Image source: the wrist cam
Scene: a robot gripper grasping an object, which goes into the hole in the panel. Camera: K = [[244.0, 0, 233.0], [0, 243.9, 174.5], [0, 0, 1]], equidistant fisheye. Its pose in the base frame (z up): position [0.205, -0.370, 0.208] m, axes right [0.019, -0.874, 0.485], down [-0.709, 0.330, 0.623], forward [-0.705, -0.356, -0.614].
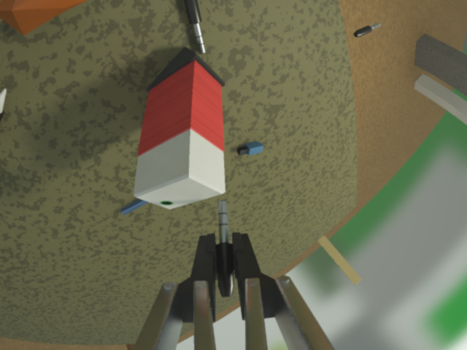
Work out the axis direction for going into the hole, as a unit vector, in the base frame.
[0.33, -0.40, -0.86]
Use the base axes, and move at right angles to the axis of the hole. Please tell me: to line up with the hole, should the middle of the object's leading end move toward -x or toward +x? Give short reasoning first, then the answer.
Move to the right ≈ -39.2 mm, along [-0.10, -0.92, 0.39]
Move away from the viewer ≈ 8.0 mm, along [-0.94, -0.04, -0.34]
x: -39.2 × -0.1 + 8.0 × -0.94 = -3.6 mm
Answer: -x
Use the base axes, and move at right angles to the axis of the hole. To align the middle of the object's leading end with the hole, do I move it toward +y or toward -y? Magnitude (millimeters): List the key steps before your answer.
Move to the right ≈ -39.2 mm, along [-0.10, -0.92, 0.39]
Move away from the viewer ≈ 8.0 mm, along [-0.94, -0.04, -0.34]
y: -39.2 × -0.92 + 8.0 × -0.04 = 35.7 mm
Answer: 35.7 mm +y
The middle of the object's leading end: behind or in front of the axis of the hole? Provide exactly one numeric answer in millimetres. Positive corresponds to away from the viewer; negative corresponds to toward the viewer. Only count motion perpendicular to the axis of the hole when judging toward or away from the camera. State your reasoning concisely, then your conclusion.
Tip at (222, 201), hole at (166, 203)
Gap along the axis ≈ 1.2 mm
Pushed straight in, it lands at (222, 199)
Its miss has a component of 3.9 px toward the viewer
Scale that way ≈ 0.49 px/mm
Offset = 3.9 / 0.49 = 8.0 mm
Answer: -8.0
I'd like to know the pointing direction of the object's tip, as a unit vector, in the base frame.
[0.37, -0.40, -0.84]
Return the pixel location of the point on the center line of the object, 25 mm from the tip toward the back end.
(223, 236)
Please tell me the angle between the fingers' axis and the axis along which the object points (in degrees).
52
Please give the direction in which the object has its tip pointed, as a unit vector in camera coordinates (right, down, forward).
[-0.05, -0.92, 0.40]
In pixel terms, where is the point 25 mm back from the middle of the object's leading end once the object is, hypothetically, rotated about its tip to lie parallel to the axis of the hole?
(224, 236)
